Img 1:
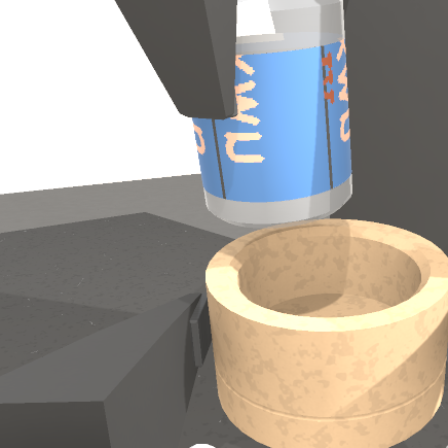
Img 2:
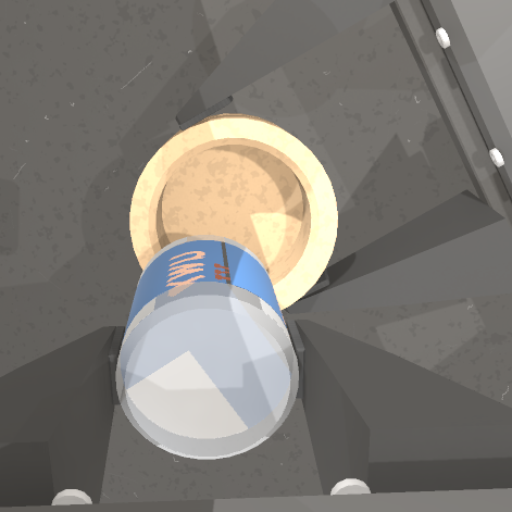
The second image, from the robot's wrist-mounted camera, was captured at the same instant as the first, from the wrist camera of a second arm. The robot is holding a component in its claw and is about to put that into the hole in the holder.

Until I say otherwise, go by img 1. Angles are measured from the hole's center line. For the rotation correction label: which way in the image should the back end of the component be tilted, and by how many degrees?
Right, 3°
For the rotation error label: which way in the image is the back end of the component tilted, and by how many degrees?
Left, 3°
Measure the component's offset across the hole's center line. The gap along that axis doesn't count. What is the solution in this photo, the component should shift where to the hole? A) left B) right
B
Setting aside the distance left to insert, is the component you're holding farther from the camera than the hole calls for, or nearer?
Farther
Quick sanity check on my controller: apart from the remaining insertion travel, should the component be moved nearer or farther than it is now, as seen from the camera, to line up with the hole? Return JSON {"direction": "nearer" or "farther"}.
{"direction": "nearer"}
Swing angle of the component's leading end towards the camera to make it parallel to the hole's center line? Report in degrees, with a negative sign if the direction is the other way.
+1
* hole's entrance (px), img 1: (328, 264)
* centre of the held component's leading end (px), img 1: (280, 202)
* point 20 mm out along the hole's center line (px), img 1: (327, 185)
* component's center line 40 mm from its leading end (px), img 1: (263, 37)
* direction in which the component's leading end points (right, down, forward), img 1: [0.07, 0.90, 0.43]
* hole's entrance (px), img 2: (233, 224)
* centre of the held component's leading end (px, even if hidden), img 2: (204, 298)
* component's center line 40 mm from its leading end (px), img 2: (207, 365)
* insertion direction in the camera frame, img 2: [0.02, -0.26, 0.96]
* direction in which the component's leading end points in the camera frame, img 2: [-0.02, -0.30, 0.95]
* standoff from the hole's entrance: 10.2 mm
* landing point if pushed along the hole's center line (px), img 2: (205, 286)
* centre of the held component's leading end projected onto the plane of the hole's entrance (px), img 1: (282, 238)
